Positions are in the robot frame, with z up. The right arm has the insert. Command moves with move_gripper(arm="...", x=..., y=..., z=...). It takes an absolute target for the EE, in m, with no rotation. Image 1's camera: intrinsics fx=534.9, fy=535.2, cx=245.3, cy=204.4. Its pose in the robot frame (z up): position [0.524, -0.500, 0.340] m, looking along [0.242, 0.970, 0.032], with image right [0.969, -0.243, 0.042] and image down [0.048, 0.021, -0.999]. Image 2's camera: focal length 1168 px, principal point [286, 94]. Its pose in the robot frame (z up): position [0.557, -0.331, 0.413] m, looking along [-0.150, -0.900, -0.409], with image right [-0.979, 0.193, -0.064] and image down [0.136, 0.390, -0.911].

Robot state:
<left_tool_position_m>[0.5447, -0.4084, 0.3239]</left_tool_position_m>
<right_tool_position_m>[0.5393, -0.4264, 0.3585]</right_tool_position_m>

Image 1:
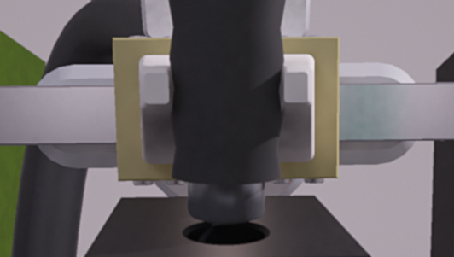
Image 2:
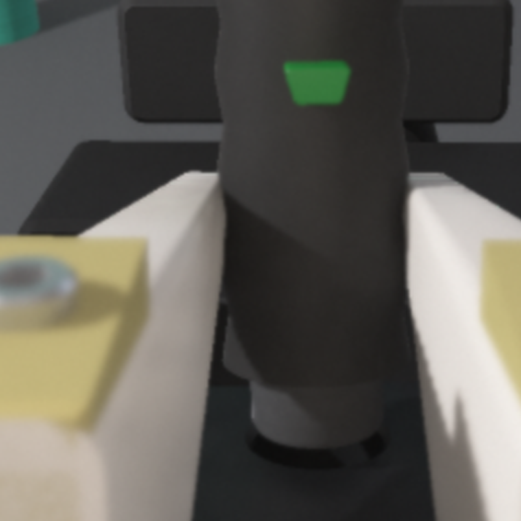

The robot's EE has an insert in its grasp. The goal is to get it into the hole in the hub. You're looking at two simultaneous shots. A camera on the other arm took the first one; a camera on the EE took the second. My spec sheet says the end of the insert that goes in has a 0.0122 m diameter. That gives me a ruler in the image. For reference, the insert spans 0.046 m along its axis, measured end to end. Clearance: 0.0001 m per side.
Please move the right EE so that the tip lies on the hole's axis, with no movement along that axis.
move_gripper(arm="right", x=0.5389, y=-0.4283, z=0.3579)
